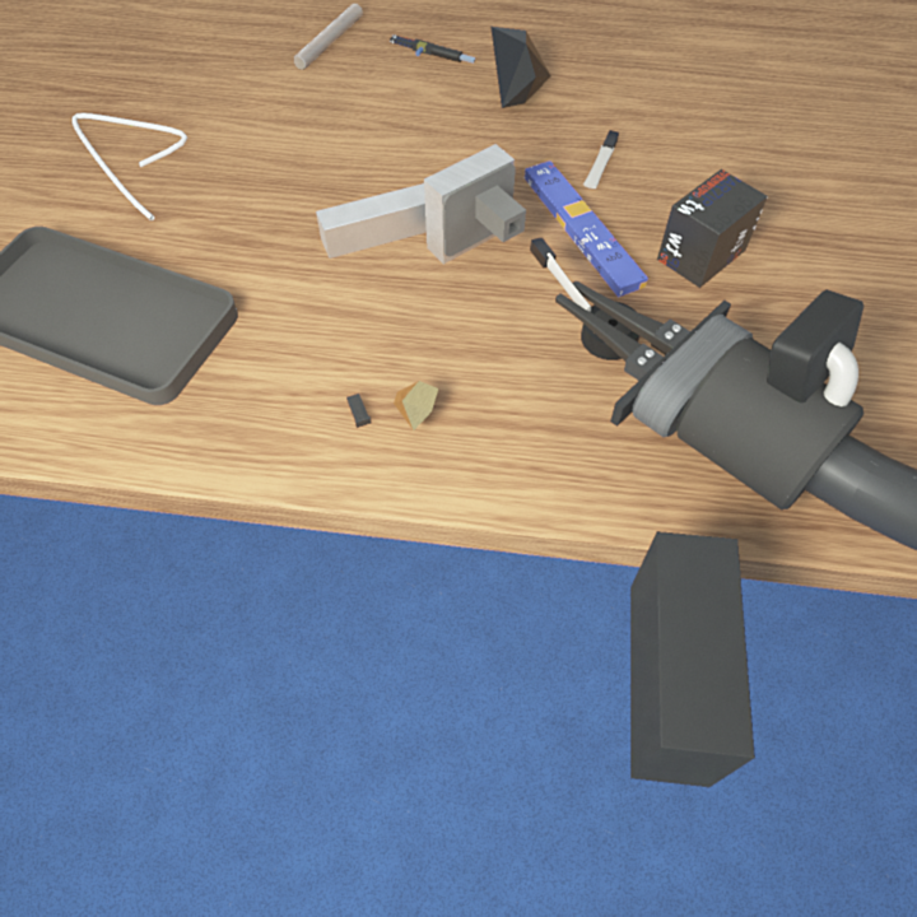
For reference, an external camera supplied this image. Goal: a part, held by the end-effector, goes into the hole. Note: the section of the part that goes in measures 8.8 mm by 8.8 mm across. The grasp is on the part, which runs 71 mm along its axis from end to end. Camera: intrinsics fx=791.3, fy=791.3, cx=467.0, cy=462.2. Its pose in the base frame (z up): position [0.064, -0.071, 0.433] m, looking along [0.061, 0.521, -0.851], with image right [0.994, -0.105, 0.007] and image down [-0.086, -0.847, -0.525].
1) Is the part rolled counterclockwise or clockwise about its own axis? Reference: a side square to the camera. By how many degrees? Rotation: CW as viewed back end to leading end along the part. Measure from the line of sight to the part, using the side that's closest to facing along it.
Hard to tell from this view: somewhere between 52 degrees clockwise and 9 degrees clockwise. I'd look again from closer, or from another side.
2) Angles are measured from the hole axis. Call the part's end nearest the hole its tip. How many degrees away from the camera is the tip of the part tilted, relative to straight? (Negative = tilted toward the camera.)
6°
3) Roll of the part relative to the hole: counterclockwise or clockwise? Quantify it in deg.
Unclear from this view: somewhere between 12 degrees clockwise and 31 degrees counterclockwise. I'd look again from closer, or from another side.
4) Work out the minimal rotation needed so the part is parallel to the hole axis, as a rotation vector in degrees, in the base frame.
[0, 0, 11]
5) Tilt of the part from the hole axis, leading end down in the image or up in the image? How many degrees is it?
Up, 9 degrees
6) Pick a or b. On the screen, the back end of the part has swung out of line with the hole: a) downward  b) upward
a
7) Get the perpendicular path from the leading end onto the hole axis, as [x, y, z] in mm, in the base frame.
[0.7, 0.4, -2.6]
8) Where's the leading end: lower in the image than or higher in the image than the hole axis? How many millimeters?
Higher, 1 mm
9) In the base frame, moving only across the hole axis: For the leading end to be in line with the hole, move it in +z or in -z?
-z
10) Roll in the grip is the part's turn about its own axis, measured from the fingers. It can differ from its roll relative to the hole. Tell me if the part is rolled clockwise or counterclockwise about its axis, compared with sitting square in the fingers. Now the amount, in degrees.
Can't tell exactly from this view: probably between 35 degrees clockwise and 8 degrees counterclockwise. I'd look again from closer, or from another side.
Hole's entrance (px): (514, 226)
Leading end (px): (534, 242)
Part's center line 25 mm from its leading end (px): (552, 265)
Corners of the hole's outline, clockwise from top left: (509, 223), (520, 217), (519, 228), (508, 234)
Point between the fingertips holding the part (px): (565, 290)
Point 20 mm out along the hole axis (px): (532, 242)
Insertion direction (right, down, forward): [-0.61, -0.68, 0.41]
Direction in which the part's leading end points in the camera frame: [-0.45, -0.77, 0.46]
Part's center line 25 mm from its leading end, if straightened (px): (558, 263)
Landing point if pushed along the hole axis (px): (513, 224)
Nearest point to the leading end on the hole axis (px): (535, 244)
